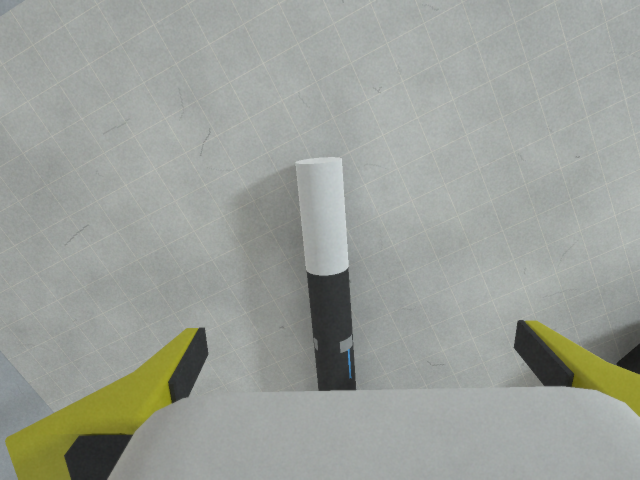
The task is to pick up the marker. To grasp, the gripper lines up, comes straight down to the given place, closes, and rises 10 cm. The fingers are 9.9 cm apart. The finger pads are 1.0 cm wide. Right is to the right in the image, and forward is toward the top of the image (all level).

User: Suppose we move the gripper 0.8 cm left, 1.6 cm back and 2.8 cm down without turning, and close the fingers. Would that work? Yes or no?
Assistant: Yes

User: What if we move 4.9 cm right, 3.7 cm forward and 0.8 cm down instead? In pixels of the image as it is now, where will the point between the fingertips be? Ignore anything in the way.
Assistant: (519, 219)
